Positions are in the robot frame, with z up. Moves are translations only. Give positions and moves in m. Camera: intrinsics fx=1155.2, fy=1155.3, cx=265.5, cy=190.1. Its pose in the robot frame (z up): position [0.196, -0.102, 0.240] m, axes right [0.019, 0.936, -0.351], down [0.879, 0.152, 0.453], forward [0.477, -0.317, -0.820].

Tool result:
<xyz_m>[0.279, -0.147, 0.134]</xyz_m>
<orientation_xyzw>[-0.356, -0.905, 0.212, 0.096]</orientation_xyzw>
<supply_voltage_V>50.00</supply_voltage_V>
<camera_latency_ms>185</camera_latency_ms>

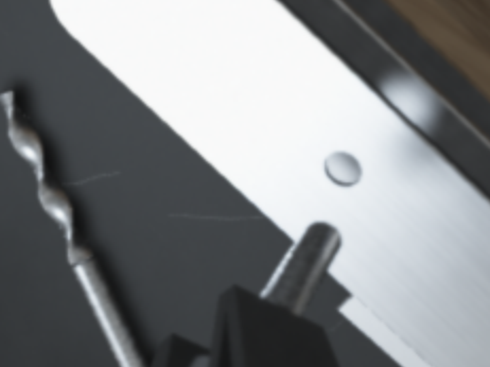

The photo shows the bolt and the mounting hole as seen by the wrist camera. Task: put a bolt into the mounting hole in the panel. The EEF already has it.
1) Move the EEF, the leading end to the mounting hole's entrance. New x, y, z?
[0.277, -0.149, 0.117]
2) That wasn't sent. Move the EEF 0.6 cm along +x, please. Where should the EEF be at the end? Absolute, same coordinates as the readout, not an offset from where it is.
[0.285, -0.147, 0.134]
